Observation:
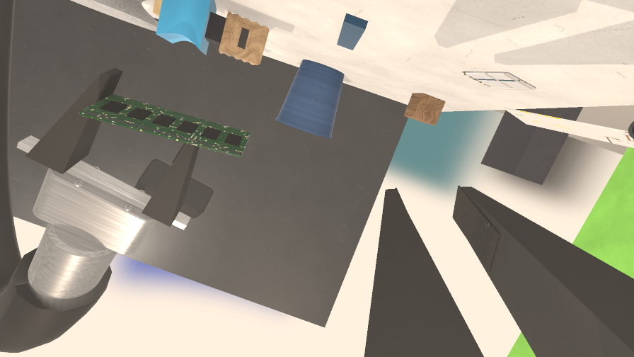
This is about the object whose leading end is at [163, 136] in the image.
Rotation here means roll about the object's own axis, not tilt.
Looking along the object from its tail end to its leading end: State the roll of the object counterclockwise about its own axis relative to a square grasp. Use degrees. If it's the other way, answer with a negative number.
-21
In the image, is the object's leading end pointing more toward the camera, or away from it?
Toward
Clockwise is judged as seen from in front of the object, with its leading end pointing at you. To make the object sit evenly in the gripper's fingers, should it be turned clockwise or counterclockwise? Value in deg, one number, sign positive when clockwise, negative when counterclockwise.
21
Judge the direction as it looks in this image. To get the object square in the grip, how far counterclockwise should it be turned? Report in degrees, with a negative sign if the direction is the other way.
-21
